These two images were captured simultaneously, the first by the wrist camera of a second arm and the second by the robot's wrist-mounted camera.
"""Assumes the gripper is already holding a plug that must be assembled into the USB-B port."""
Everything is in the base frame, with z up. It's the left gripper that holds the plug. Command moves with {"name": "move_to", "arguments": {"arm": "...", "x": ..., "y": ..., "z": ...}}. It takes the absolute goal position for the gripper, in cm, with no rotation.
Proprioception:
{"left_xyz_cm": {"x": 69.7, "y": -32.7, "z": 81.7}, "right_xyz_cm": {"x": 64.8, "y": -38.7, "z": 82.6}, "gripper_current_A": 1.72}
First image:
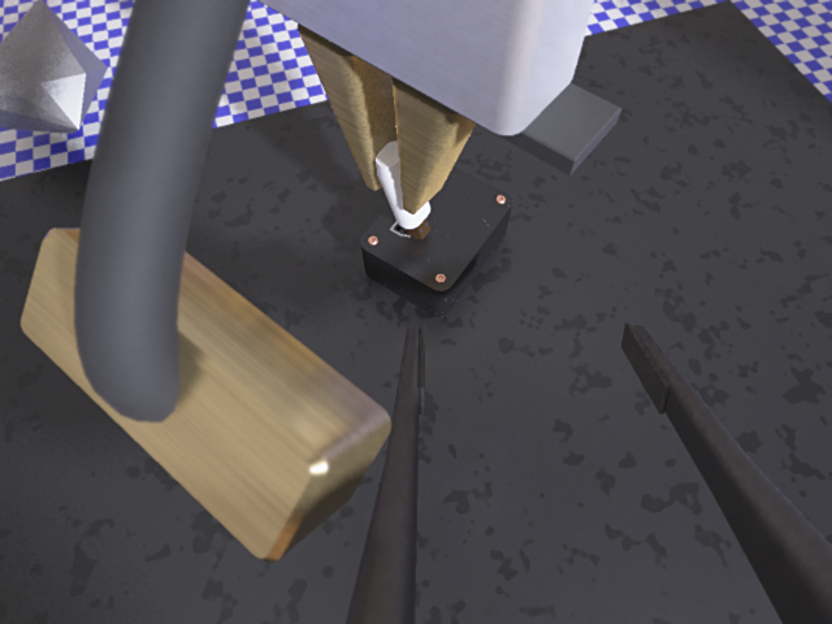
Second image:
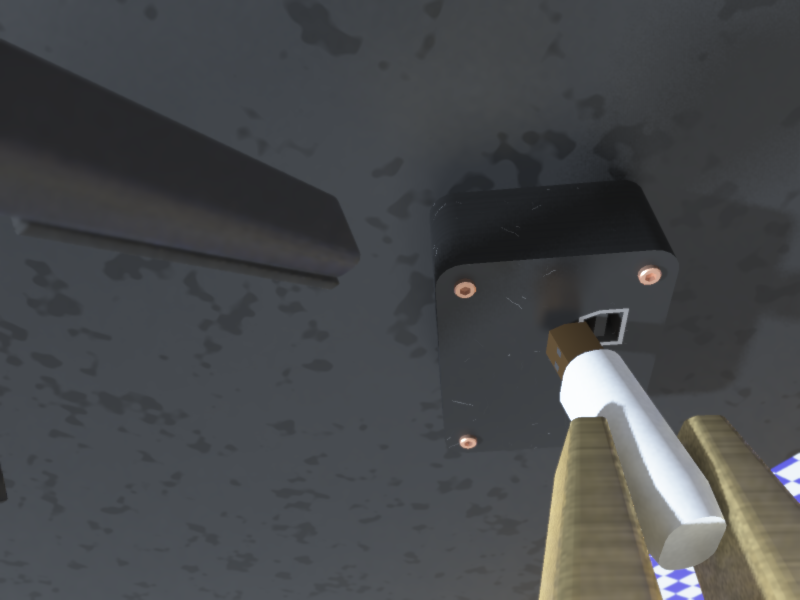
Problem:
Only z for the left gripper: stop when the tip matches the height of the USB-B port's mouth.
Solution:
{"name": "move_to", "arguments": {"arm": "left", "x": 69.7, "y": -32.7, "z": 81.5}}
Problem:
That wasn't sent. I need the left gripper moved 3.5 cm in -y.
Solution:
{"name": "move_to", "arguments": {"arm": "left", "x": 69.7, "y": -36.2, "z": 81.7}}
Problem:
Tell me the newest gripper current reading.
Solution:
1.72 A
